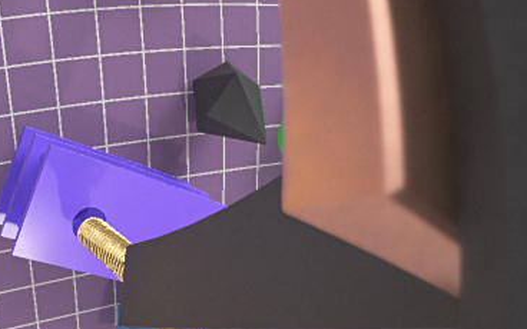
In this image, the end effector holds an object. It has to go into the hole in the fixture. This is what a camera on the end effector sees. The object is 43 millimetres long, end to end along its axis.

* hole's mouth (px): (89, 224)
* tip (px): (91, 231)
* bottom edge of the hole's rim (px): (88, 241)
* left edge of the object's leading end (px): (77, 233)
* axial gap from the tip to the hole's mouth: 8 mm
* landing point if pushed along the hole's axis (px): (80, 220)
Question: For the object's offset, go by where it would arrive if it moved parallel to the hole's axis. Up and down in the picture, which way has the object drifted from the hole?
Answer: Up
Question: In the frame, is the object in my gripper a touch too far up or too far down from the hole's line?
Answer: up
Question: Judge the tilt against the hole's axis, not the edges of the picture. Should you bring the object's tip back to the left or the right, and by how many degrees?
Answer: The right, 6°
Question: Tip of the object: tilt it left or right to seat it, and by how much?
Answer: Right by 6°
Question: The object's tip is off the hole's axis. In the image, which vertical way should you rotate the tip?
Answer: Down
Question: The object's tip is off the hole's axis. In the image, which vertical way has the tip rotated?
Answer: Up
